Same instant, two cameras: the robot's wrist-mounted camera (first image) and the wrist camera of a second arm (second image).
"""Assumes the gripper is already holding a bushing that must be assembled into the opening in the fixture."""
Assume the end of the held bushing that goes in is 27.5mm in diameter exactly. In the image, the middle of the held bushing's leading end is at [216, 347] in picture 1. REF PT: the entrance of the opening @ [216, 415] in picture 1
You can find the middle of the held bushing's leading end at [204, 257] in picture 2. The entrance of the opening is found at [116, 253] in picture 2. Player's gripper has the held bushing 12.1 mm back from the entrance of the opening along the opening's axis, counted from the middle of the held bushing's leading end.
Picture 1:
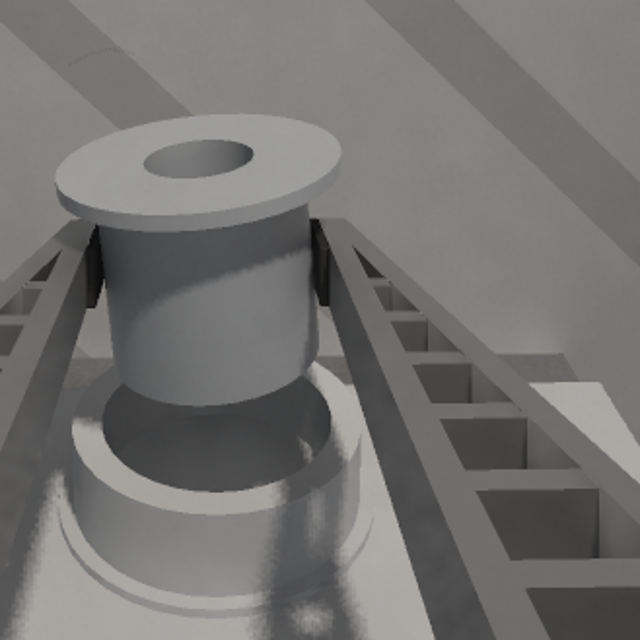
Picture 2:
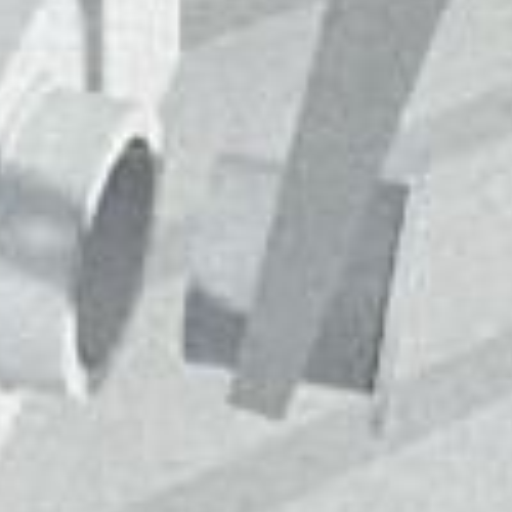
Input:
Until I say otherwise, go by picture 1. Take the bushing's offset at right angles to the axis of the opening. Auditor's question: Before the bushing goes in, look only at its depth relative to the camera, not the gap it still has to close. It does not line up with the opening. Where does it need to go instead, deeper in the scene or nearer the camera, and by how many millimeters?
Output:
Deeper in the scene, 3 mm
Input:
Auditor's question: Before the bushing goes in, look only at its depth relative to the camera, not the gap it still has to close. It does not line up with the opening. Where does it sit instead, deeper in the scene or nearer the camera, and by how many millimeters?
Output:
Nearer the camera, 3 mm
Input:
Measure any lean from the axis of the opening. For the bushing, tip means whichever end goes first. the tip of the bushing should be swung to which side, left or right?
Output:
left
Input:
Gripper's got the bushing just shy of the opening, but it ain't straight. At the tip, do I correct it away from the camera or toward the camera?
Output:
Away
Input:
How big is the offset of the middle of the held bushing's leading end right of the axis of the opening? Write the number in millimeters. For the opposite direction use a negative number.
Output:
0
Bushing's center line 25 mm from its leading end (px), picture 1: [199, 169]
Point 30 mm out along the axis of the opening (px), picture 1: [216, 212]
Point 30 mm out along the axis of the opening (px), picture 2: [338, 303]
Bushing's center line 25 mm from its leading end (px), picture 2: [397, 290]
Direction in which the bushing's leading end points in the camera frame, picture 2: [-0.98, -0.17, 0.06]
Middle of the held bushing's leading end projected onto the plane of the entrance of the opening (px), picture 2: [115, 237]
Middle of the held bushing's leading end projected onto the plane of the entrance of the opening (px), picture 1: [216, 428]
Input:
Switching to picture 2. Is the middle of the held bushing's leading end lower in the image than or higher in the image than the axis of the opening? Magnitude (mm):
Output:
Higher, 2 mm
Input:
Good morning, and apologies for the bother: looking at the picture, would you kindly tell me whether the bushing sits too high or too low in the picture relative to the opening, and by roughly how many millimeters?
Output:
Too high, by 2 mm
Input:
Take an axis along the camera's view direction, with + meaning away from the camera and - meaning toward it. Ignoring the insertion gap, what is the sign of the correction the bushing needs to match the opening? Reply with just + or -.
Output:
+
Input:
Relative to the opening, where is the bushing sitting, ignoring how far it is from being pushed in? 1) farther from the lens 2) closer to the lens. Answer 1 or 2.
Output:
2
